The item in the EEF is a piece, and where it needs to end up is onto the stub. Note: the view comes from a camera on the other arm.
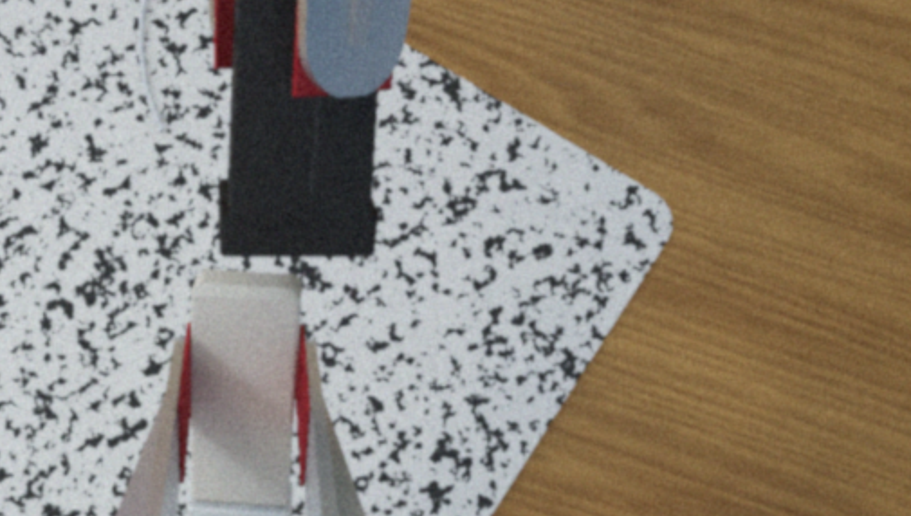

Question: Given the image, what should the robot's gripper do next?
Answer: Swing the piece's back end 5° away from the camera, pivoting on its leading end. Roll it 7° clockwise, as seen from its back end. Move the piece 9 mm left and 4 mm away from the camera. Then push it straight on.
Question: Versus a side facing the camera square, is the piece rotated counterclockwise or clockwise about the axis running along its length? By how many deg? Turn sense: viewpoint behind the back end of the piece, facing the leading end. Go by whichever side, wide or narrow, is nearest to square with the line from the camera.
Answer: counterclockwise, 6°
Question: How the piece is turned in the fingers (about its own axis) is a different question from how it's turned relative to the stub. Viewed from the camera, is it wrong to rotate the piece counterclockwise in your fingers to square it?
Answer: No
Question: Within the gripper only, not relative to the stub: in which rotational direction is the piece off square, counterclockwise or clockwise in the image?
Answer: Clockwise
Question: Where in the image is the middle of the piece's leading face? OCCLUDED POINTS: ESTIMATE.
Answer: [293, 236]
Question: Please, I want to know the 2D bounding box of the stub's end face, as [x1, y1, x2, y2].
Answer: [196, 267, 297, 289]
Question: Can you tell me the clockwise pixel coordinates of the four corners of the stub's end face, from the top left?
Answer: [202, 267], [297, 272], [295, 289], [196, 284]
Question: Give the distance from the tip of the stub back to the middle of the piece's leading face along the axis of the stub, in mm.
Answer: 11 mm
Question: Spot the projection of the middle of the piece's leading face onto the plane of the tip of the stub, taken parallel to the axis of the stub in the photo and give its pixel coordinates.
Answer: [290, 287]
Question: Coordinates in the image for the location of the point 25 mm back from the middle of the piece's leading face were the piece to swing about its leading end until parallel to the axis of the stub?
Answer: [300, 108]
